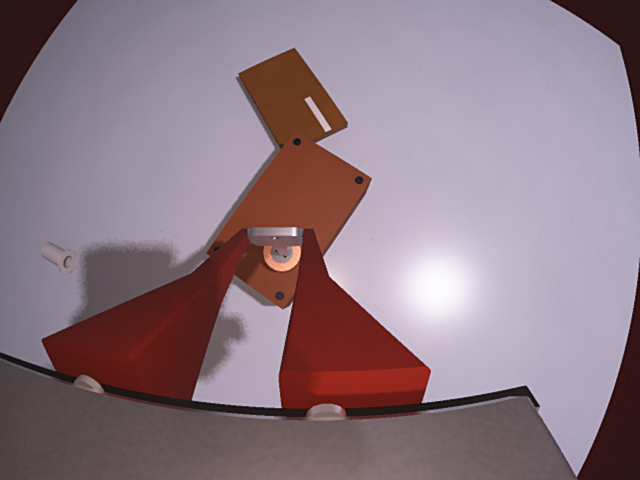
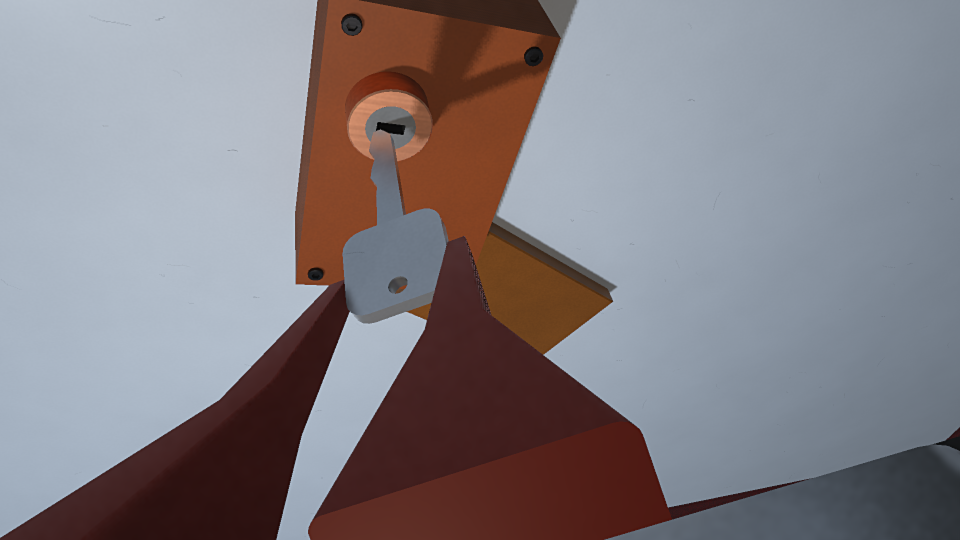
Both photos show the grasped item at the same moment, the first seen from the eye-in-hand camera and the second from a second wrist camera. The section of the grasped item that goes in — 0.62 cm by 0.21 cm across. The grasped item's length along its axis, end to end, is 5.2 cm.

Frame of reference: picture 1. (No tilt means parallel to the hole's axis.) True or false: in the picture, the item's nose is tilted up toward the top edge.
False
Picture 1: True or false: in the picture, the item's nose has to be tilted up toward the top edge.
True
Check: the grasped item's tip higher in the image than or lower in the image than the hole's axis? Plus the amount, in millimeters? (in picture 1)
Lower, 1.1 mm
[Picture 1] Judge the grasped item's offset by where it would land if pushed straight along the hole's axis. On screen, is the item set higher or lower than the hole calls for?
lower
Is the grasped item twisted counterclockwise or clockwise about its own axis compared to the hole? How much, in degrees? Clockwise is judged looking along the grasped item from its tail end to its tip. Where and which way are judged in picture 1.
Counterclockwise, 34 deg
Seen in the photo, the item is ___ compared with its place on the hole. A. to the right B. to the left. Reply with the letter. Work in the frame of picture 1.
A
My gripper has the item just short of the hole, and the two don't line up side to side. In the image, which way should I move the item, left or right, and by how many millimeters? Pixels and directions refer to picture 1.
Left, 2.8 mm
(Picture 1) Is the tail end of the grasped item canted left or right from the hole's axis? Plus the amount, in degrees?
Right, 2 deg
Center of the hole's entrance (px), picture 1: (281, 252)
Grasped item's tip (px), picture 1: (286, 253)
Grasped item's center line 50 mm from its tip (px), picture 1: (274, 232)
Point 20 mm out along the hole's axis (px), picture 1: (276, 247)
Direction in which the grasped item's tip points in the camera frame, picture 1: [0.00, 0.22, 0.98]
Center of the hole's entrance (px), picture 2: (390, 128)
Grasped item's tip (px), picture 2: (378, 134)
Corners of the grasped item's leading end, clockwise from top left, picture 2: (373, 132), (380, 129), (384, 135), (377, 138)
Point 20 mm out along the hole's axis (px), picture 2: (400, 179)
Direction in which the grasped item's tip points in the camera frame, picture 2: [-0.19, -0.75, 0.63]
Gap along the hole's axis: 2.0 mm
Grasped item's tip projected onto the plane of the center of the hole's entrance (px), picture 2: (378, 129)
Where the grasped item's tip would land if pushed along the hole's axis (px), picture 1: (287, 254)
